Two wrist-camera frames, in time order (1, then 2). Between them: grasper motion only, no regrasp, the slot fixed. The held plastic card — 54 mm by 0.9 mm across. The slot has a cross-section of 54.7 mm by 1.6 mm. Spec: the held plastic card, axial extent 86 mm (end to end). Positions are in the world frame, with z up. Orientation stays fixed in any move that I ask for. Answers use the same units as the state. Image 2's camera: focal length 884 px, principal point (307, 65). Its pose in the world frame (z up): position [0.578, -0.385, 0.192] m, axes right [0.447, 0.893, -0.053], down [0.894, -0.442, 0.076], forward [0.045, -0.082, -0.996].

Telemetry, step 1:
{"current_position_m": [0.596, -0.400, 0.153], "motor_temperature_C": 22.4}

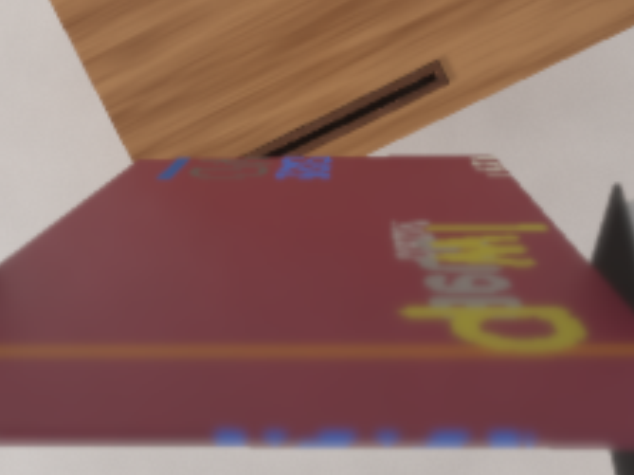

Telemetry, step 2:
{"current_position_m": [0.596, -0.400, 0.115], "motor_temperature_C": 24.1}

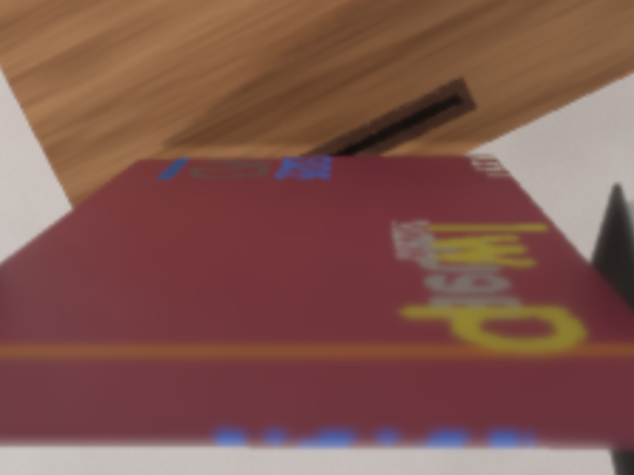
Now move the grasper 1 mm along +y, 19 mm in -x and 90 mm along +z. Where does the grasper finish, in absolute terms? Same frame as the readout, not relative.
[0.577, -0.399, 0.205]

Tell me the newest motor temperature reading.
24.1 C
